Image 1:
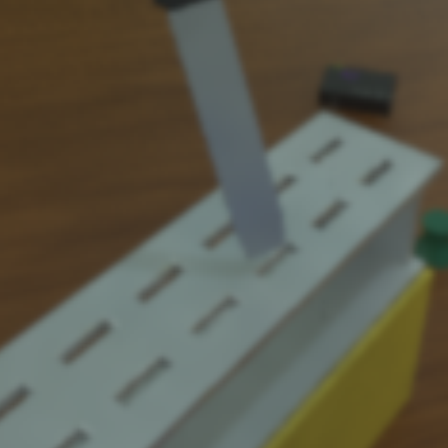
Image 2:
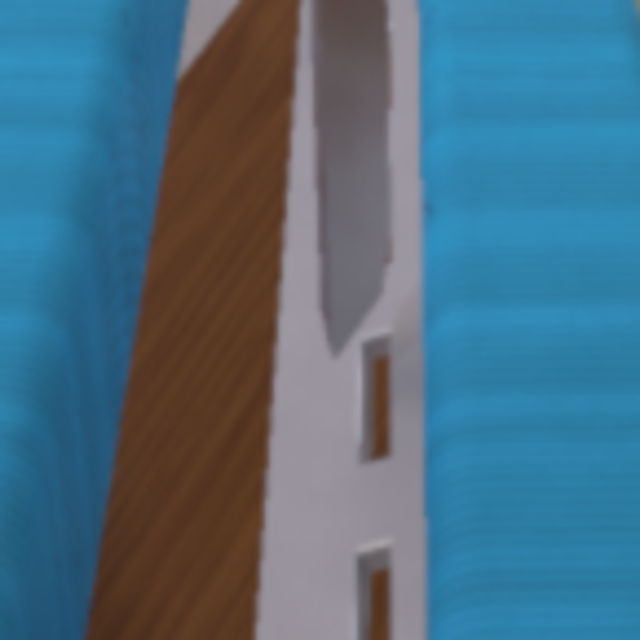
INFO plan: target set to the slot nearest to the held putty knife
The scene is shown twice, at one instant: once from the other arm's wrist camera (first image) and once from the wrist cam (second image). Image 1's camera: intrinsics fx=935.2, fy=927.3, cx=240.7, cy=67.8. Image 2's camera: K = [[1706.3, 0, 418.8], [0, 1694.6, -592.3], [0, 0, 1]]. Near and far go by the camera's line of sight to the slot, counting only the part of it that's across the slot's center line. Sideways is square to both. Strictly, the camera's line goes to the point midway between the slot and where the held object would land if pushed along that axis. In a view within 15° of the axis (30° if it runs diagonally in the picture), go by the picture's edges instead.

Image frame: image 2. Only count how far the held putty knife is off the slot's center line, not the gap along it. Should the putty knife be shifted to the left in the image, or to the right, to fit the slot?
It should be shifted to the left.
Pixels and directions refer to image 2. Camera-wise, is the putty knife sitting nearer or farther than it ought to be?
farther
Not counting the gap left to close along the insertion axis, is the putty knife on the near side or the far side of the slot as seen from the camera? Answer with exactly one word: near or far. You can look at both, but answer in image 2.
far
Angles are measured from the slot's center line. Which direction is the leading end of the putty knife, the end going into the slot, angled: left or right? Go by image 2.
left
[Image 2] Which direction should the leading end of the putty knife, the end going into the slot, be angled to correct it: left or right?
right
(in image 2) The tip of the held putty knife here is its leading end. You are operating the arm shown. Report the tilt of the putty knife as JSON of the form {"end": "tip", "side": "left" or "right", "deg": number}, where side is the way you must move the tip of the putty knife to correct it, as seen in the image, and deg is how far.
{"end": "tip", "side": "right", "deg": 19}
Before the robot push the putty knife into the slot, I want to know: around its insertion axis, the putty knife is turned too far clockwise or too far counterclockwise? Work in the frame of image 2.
Too far clockwise
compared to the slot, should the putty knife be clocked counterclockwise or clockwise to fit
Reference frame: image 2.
counterclockwise
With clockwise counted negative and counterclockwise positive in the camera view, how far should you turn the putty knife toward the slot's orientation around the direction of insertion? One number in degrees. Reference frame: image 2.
+30°
